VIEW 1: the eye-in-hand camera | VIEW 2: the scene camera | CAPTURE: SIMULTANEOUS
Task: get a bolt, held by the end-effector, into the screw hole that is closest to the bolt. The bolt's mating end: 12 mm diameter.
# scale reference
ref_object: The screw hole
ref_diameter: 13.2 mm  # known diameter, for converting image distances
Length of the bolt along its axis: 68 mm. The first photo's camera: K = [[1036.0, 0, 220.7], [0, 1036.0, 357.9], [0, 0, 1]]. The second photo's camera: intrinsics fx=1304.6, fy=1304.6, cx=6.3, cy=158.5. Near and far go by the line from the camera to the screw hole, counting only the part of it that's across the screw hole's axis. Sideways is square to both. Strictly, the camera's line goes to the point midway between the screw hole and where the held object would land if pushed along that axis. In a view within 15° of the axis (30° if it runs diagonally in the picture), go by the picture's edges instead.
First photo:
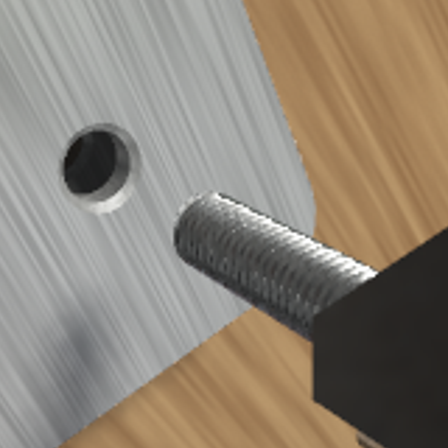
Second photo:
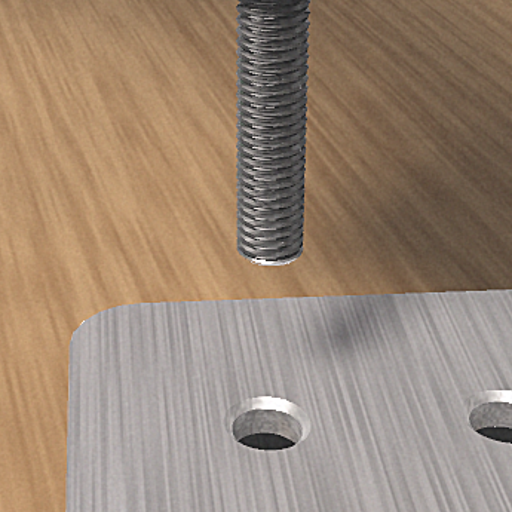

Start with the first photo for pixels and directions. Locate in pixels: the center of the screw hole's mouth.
(100, 169)

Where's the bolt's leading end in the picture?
(205, 228)

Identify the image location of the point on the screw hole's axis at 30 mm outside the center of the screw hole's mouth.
(180, 214)

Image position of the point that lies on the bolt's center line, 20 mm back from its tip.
(277, 269)

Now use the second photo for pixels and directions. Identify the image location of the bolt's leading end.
(269, 250)

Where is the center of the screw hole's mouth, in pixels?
(267, 422)

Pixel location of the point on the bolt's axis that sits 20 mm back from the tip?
(271, 149)

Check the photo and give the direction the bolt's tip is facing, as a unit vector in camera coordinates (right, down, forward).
[0.08, 0.90, 0.44]

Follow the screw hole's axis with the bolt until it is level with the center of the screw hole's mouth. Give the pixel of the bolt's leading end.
(267, 422)

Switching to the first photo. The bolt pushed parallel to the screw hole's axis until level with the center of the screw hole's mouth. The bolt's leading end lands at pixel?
(100, 169)

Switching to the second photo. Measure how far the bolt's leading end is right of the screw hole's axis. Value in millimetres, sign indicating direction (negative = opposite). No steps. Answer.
0.1
